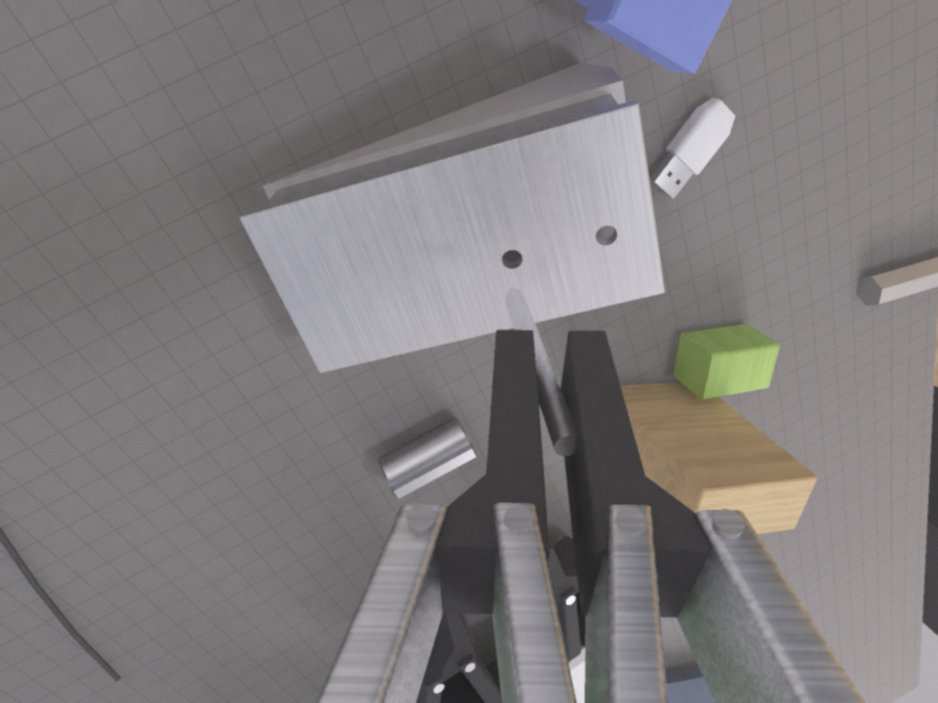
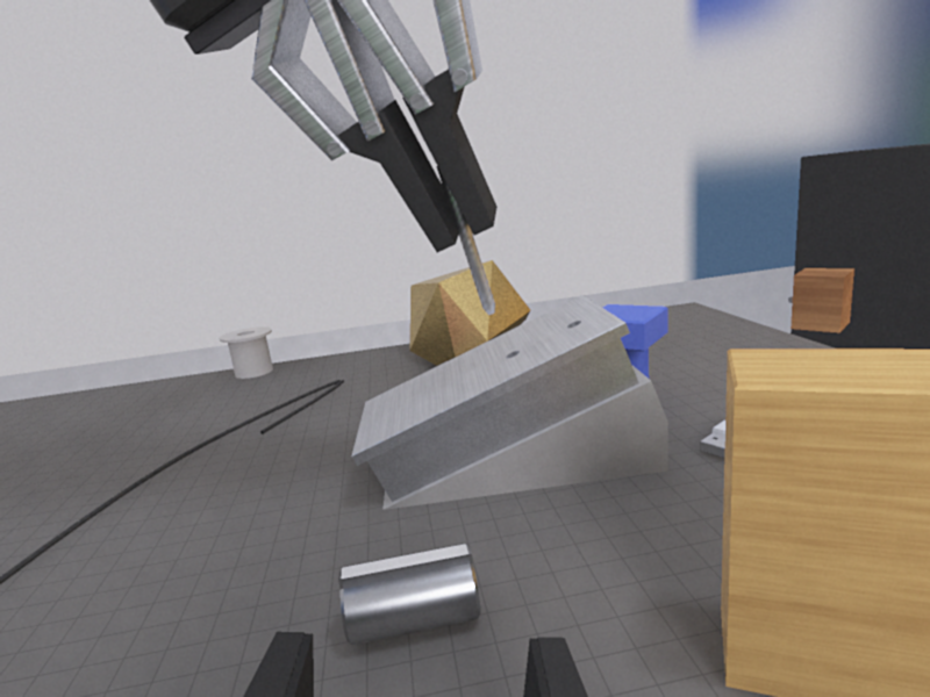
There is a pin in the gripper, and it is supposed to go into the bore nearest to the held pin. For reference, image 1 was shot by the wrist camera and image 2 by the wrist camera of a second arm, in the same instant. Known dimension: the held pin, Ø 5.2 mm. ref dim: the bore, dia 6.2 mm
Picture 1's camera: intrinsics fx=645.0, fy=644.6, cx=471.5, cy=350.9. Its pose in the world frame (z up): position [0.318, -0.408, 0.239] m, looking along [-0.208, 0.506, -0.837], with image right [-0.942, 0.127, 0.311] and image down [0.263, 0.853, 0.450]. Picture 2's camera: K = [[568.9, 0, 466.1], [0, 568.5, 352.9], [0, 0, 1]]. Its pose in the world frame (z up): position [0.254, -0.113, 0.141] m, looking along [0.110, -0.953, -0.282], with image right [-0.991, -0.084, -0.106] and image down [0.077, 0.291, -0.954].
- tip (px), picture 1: (512, 292)
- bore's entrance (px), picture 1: (512, 259)
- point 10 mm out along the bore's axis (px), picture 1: (513, 275)
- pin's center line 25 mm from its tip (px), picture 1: (531, 345)
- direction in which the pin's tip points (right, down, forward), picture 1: [-0.13, -0.57, 0.81]
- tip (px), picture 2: (491, 313)
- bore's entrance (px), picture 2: (512, 354)
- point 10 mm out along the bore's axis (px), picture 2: (502, 333)
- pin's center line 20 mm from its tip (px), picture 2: (475, 265)
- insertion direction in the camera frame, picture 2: [0.44, 0.85, 0.28]
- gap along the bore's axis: 19.4 mm
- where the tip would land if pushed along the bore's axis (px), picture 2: (511, 355)
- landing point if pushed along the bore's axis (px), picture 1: (510, 259)
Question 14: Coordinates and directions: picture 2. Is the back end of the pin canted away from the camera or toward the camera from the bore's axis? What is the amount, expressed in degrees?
4° toward
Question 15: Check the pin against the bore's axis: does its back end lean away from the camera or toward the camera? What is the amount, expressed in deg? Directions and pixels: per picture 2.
4° toward
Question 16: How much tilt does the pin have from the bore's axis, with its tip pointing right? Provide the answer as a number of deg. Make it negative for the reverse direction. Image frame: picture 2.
-8
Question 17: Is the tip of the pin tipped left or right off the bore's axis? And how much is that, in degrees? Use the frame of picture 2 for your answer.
8° left
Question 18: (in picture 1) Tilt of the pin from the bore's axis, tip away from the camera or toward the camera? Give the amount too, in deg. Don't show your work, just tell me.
2° toward
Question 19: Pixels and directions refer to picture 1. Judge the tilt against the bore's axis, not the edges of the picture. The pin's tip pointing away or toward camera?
toward
